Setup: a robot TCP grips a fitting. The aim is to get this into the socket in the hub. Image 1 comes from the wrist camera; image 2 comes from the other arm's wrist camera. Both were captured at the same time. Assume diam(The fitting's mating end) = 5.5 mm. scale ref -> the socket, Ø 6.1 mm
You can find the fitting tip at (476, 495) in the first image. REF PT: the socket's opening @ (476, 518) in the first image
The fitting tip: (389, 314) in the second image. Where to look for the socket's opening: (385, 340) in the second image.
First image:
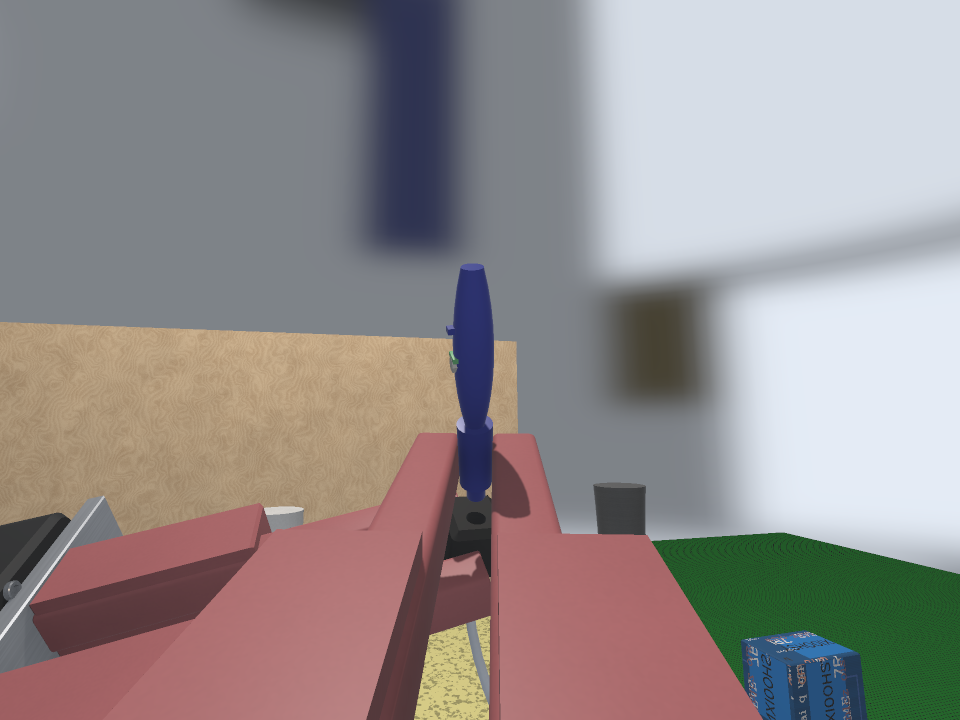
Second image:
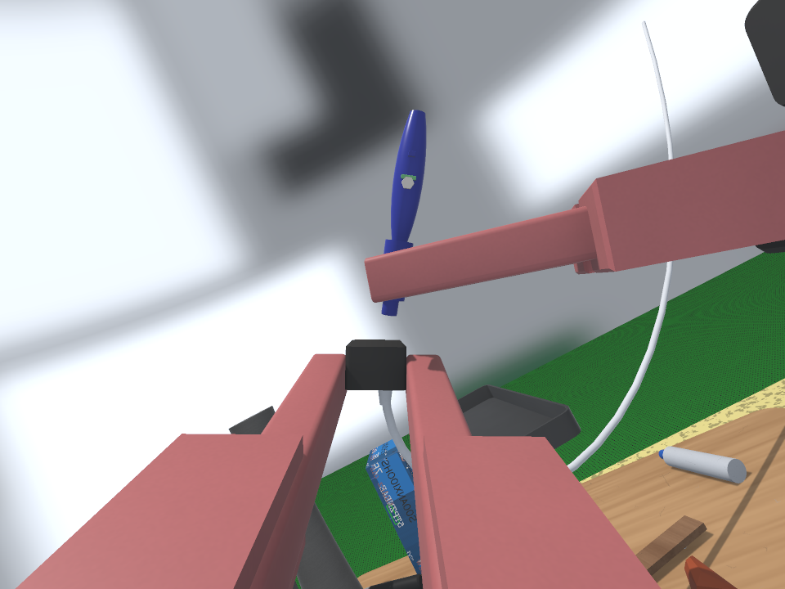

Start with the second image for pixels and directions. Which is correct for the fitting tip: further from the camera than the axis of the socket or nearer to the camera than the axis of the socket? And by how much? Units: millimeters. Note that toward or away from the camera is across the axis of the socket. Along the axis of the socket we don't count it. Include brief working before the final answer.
The second image: leading end at (389, 314), socket at (385, 340)
The first image: leading end at (476, 495), socket at (476, 518)
Let g be the gap along the axis, d the offset away from the second image's camera, and s the offset to the right in the second image
s ≈ 1.0 mm
In the second image it looks 8.7 mm out along the axis: 1.0 g + 0.02 d = 8.7
In the first image it looks -1.0 mm across the axis (right is positive): 0.93 d + 0.36 s = -1.0
Solving: g = 8.7 mm, d = -1.5 mm
So: 1.5 mm nearer
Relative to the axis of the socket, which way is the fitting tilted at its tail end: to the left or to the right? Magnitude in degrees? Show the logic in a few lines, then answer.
Leading end at (389, 314)
50 mm back along its center line: (409, 168)
If it were straight, that would be at (390, 175)
The difference has a component of 18.7 px to the right
At about 2.88 px/mm, that's 18.7 / 2.88 = 6.5 mm
Its tail end leans asin(6.5 / 50) = 7° that way, so its leading end points to the left
So: 7° right
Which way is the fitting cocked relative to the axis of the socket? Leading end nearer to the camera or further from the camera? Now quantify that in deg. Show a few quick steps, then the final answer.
If it were straight, the fitting would be seen about 93° from end-on
It's seen about 82° from end-on
Its tail end leans 93 - 82 = 11° nearer to the camera, so its leading end points further from the camera
So: 11° further
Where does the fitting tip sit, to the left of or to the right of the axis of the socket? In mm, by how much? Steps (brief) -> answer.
Leading end at (389, 314), socket at (385, 340)
Gap along the axis ≈ 8.7 mm
Pushed straight in, it lands at (388, 340)
Its miss has a component of 3.0 px to the right
Scale that way ≈ 2.89 px/mm
Offset = 3.0 / 2.89 = 1.0 mm
So: 1.0 mm right
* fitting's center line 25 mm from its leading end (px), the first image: (474, 424)
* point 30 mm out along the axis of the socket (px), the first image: (489, 427)
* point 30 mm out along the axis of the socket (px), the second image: (386, 255)
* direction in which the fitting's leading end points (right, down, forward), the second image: [-0.14, 0.99, 0.08]
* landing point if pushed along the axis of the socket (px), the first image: (472, 520)
